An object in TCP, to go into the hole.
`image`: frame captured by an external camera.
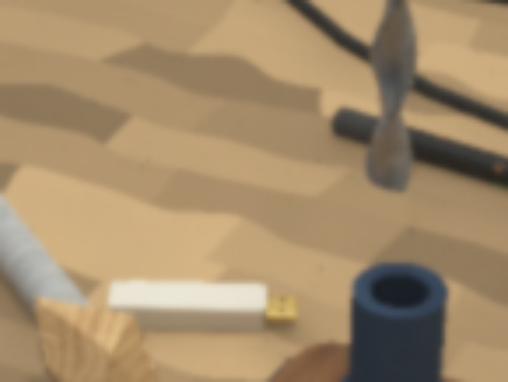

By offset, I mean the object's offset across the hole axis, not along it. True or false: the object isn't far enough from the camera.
False
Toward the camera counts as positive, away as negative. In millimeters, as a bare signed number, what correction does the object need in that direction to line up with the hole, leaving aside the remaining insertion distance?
2.4
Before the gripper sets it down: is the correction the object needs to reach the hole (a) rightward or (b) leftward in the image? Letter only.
a
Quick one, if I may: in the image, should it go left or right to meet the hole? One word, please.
right
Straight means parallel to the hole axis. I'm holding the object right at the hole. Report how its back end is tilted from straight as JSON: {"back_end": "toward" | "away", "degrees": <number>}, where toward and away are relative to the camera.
{"back_end": "away", "degrees": 6}
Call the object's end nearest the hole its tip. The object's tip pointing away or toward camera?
toward
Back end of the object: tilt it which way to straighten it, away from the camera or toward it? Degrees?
Toward the camera, 6°
